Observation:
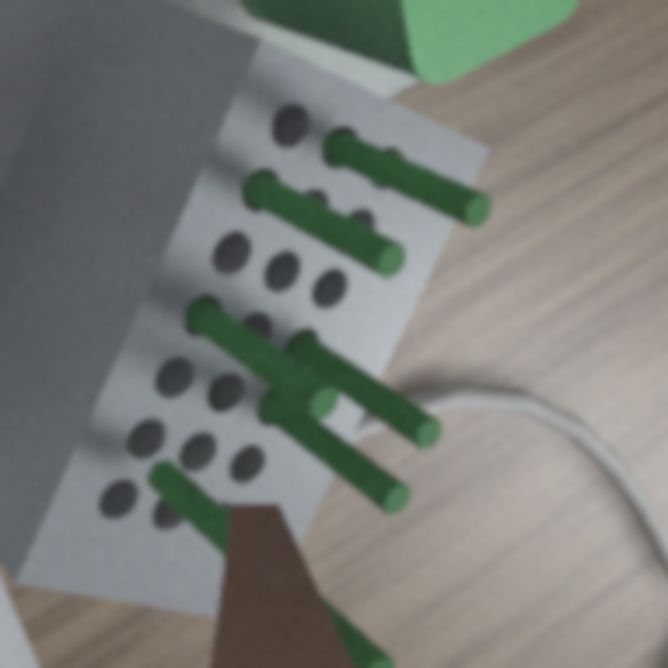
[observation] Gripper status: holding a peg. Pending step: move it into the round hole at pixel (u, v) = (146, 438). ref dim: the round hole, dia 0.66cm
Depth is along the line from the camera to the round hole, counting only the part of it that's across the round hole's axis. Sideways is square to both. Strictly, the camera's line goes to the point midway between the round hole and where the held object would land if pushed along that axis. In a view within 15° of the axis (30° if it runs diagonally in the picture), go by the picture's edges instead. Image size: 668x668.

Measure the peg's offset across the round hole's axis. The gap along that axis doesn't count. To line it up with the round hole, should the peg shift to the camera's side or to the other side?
the camera's side
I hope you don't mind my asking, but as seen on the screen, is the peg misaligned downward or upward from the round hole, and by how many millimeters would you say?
Downward, 2.2 mm
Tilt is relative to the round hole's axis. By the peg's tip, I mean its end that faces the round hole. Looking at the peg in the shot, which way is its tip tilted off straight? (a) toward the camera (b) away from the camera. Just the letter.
b
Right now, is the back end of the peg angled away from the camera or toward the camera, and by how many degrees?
Toward the camera, 3 degrees
